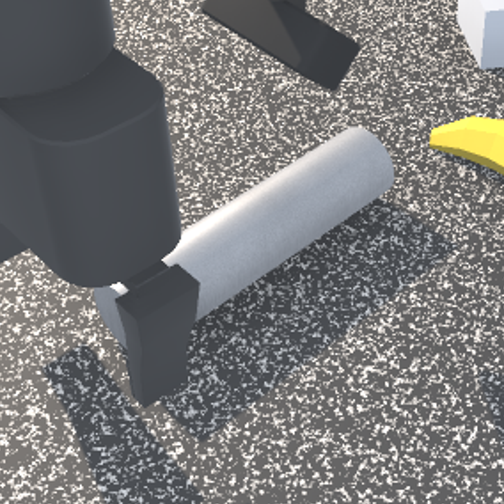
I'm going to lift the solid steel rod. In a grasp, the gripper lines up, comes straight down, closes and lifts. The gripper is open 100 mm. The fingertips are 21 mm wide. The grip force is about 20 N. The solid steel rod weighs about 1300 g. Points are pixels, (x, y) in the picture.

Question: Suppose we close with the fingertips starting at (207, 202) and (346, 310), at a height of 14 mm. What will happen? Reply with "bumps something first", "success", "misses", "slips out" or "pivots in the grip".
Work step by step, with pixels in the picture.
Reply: Way in: clear.
The fingers overlap it by 23 mm from their tips.
Width at the pads: 37 mm
Once gripped, the pads press on it head-on.
Weight: about 1300 g
Center of mass: (253, 233), 1 mm horizontally from the middle of where it's gripped
The pads can hold that.
Answer: success
